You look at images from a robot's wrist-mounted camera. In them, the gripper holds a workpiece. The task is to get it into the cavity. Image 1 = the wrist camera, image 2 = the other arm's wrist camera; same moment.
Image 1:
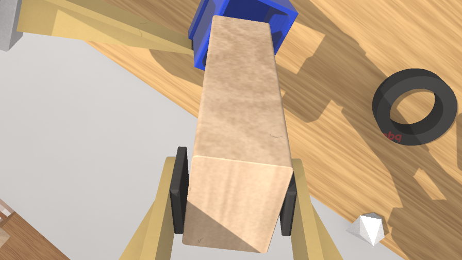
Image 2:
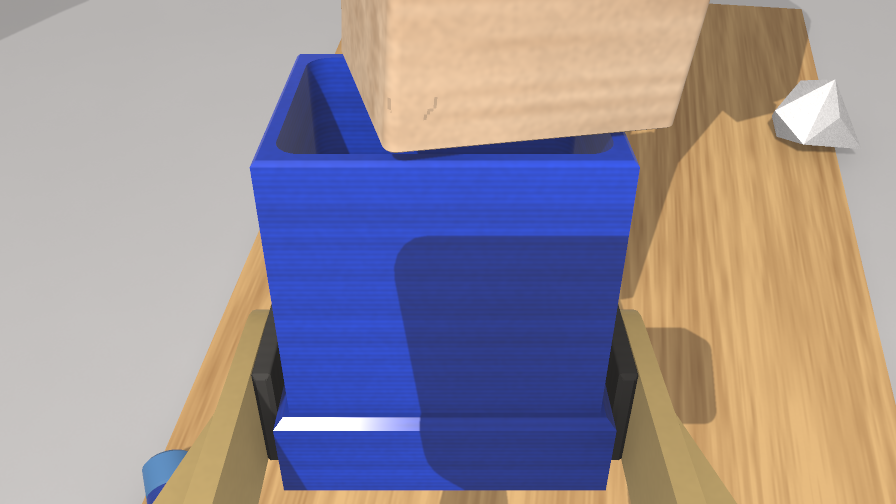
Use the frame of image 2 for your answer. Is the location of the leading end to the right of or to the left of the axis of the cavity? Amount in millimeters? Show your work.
Leading end at [499, 86], cavity at [444, 100]
Gap along the axis ≈ 2.0 mm
Pushed straight in, it lands at [498, 106]
Its miss has a component of 54.3 px right
Scale that way ≈ 10.72 px/mm
Offset = 54.3 / 10.72 = 5.1 mm
=> 5.1 mm right
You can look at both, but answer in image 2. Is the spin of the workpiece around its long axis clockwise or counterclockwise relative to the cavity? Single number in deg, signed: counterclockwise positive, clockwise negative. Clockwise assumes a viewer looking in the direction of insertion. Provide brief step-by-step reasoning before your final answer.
Across its leading end, its midline runs from [360, 96] to [626, 77]
Matched to the cavity, that would run from [357, 75] to [639, 96]
So it's rolled about 17° counterclockwise
=> 17
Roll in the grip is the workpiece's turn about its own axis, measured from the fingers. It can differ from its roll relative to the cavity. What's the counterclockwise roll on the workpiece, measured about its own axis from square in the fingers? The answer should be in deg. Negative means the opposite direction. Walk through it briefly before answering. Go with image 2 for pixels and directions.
Across its leading end, its midline runs from [360, 96] to [626, 77]
Square in the fingers, that would run from [365, 106] to [616, 68]
So it's rolled about 8° clockwise
=> -8
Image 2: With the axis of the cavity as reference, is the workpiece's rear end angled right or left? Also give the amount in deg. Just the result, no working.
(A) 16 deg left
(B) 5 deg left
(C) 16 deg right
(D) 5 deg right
D
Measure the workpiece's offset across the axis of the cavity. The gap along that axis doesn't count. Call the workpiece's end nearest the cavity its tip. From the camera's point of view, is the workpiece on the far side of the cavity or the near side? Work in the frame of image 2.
The near side
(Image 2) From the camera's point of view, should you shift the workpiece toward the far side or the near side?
The far side
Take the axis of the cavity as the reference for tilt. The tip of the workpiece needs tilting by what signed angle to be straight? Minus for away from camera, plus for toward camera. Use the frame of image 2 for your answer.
+5°
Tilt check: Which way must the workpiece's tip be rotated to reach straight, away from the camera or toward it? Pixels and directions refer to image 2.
The tip must be rotated 5° toward the camera.
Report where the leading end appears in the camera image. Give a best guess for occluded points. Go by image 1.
[235, 54]
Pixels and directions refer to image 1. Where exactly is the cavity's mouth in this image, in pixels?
[245, 41]
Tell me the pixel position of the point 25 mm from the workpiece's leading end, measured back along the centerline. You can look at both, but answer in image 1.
[235, 91]
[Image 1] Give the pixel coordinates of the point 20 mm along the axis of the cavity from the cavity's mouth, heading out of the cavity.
[253, 66]
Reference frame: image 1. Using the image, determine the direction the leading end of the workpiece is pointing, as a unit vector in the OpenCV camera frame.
[0.02, -0.59, 0.81]
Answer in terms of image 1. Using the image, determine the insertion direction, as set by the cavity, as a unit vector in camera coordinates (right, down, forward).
[-0.09, -0.56, 0.83]
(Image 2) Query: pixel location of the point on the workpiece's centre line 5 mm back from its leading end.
[506, 34]
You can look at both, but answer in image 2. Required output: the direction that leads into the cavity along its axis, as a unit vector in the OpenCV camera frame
[0.00, 0.82, 0.57]
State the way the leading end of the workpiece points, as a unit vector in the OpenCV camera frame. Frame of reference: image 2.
[-0.08, 0.77, 0.63]
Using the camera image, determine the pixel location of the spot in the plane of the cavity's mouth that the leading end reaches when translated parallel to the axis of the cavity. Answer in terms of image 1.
[235, 52]
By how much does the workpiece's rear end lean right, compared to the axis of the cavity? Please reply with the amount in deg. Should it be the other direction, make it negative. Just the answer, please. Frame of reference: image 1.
-7
